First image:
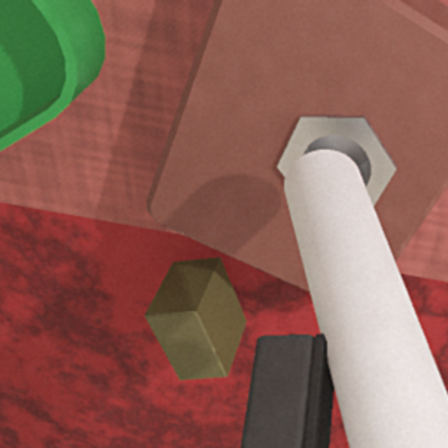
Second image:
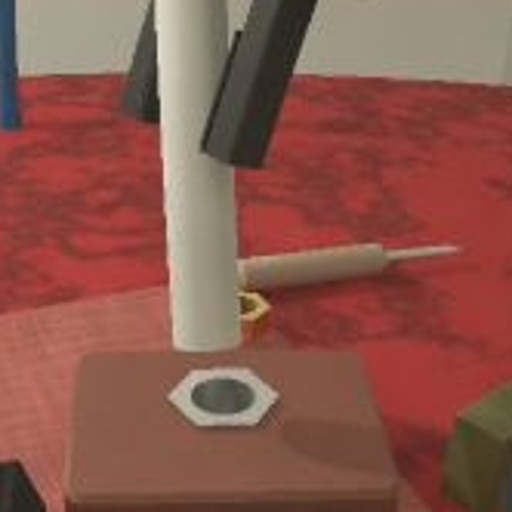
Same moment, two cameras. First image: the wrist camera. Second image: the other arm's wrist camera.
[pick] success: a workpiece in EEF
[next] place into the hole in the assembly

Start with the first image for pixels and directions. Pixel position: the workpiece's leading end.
(322, 184)
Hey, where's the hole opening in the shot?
(336, 168)
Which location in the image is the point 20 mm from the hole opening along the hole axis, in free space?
(326, 207)
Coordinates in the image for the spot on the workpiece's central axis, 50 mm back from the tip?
(371, 335)
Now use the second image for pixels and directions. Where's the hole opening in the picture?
(223, 395)
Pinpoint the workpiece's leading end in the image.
(207, 343)
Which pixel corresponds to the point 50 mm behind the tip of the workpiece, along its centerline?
(197, 156)
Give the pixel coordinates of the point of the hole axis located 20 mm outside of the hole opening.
(225, 335)
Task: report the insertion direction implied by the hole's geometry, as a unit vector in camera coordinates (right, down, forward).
[-0.07, 0.78, 0.62]
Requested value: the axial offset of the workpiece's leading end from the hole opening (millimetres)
19 mm
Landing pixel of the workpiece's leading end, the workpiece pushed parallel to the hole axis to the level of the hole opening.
(206, 402)
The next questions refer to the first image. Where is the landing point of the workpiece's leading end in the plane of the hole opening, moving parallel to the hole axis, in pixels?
(333, 146)
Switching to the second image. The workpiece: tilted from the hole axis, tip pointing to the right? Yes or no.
Yes
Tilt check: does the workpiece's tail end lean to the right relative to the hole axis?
No
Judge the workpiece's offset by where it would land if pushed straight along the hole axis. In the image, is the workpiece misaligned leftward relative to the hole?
Yes
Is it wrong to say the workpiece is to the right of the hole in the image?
Yes
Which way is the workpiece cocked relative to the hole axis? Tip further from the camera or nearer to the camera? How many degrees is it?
Nearer, 18°
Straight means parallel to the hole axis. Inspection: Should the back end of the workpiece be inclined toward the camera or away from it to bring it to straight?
The back end should be inclined 18° toward the camera.
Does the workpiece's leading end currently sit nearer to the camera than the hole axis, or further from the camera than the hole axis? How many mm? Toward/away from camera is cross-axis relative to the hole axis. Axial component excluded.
Nearer, 4 mm
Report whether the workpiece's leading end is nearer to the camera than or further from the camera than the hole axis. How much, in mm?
Nearer, 4 mm
